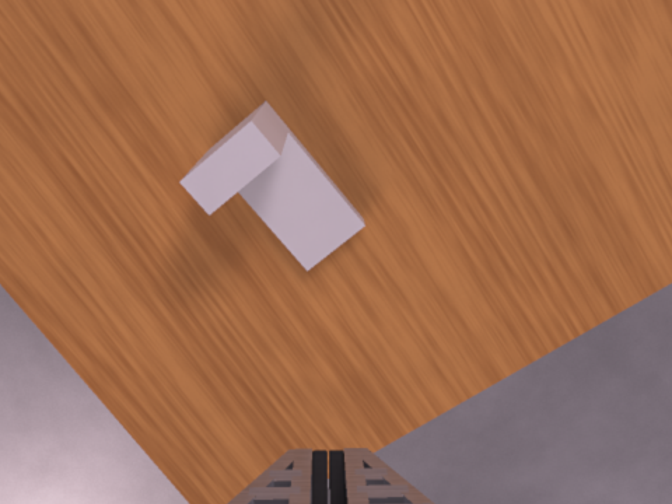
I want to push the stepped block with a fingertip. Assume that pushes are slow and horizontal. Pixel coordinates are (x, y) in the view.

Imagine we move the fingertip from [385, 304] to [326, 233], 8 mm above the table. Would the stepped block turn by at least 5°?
No.

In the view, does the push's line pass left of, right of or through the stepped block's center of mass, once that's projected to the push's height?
Through it

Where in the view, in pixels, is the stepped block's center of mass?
[262, 171]

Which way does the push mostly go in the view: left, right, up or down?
up
